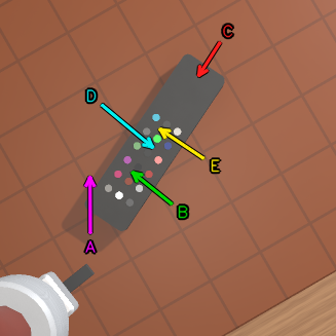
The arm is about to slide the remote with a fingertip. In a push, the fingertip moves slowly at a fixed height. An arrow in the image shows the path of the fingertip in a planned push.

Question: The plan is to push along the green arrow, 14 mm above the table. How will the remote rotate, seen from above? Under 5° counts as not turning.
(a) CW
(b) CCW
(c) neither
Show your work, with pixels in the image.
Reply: The push goes from (171, 203) to (132, 172).
In the image, it goes mostly left.
The center of mass is at (155, 143).
The push's line passes below the center of mass.
Pushing left, below the center of mass, turns it clockwise.
Answer: a
